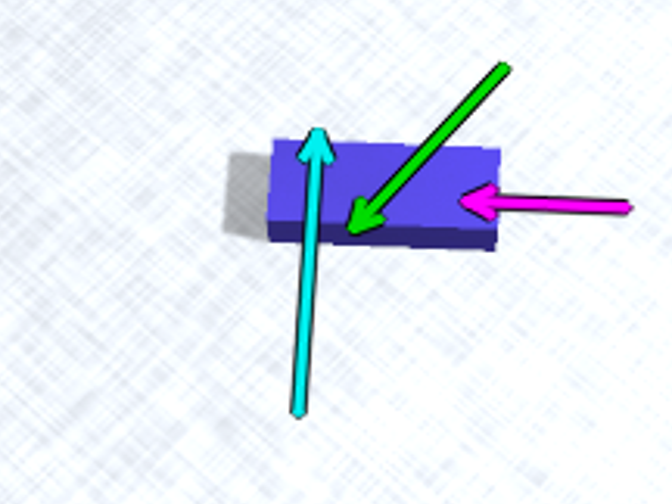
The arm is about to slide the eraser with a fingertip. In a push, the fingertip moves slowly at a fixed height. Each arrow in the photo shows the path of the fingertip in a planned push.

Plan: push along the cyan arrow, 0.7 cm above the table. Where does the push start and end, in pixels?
From (298, 412) to (317, 133)

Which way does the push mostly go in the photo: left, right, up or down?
up

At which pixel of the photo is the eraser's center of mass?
(384, 195)

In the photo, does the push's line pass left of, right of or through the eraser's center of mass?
Left of it

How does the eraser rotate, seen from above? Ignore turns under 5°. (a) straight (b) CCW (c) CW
c
